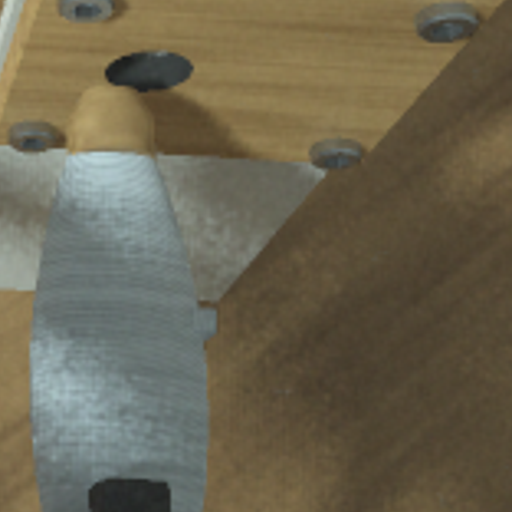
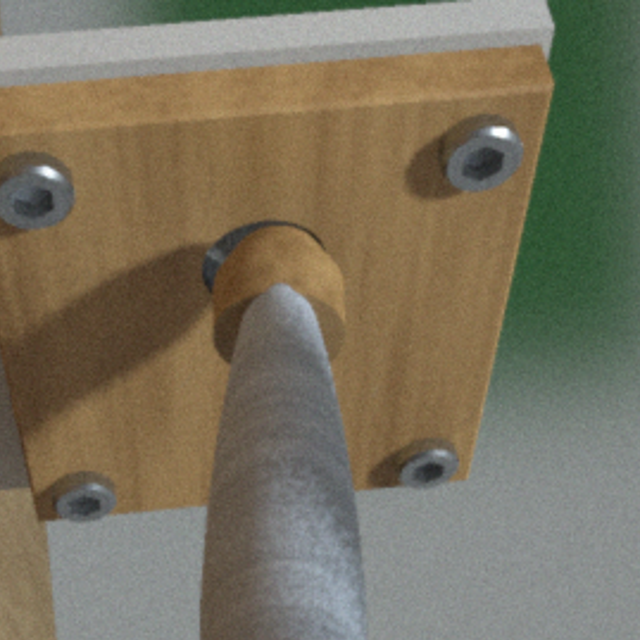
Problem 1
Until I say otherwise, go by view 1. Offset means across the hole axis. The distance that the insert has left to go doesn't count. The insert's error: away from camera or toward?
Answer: Toward the camera.
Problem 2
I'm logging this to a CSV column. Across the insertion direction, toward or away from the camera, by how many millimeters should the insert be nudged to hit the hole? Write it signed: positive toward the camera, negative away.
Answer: -1.9
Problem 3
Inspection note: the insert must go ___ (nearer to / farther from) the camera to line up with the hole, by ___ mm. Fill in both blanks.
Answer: Farther from, 1.9 mm
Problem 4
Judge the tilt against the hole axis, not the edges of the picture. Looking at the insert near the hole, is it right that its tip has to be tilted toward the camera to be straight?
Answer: No
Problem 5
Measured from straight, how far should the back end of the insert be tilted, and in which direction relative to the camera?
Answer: 7°, toward the camera
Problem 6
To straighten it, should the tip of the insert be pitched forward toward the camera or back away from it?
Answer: The tip should be pitched back away from the camera.
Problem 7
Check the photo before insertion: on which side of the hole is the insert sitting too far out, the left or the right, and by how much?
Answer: The left, 5.0 mm
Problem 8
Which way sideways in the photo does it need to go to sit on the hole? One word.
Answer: right
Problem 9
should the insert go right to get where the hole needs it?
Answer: yes
